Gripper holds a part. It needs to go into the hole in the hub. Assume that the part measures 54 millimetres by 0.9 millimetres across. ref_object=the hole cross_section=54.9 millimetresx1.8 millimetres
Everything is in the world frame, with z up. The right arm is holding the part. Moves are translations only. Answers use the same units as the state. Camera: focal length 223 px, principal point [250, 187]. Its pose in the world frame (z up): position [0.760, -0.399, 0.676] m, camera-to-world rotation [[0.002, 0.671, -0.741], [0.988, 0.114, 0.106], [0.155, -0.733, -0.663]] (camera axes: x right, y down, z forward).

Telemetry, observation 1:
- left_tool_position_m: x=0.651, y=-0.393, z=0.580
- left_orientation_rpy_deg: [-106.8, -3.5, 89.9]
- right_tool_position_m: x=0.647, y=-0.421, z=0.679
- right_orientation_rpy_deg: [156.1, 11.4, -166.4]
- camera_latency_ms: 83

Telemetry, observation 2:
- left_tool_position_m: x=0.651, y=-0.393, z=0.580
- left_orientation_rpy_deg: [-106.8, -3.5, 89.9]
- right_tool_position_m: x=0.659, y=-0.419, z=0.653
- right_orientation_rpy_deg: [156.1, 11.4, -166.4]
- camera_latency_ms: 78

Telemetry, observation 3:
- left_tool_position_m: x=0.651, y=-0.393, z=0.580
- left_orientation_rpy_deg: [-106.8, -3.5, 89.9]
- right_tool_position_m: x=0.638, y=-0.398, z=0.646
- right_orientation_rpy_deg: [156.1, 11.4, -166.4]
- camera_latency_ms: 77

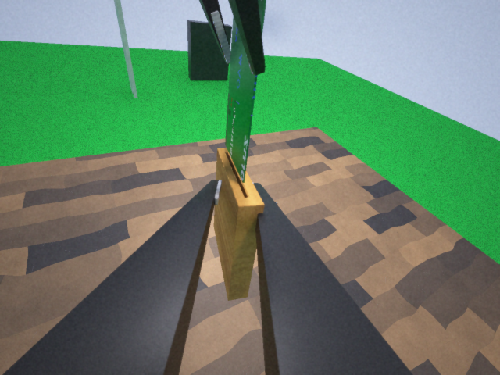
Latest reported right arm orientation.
[156.1, 11.4, -166.4]
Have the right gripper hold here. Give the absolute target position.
x=0.638, y=-0.398, z=0.646
